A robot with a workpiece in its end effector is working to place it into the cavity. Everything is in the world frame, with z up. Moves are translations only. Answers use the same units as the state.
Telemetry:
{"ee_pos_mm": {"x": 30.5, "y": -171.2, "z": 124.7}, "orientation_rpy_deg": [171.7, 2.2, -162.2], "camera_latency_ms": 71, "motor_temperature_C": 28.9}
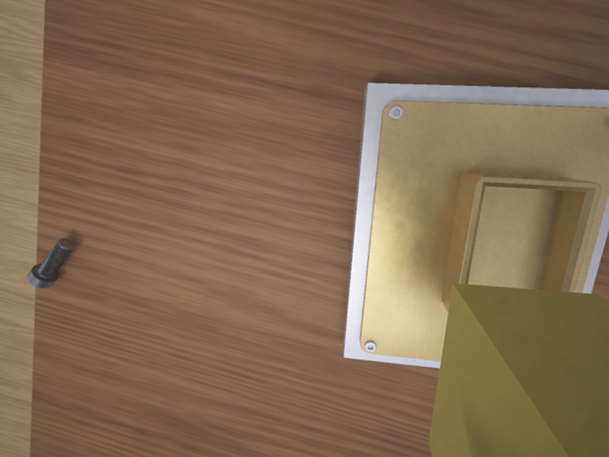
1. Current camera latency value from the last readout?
71 ms
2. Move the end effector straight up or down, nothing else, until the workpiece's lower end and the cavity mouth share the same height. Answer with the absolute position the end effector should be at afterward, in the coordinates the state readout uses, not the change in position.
{"x": 30.5, "y": -171.2, "z": 75.3}
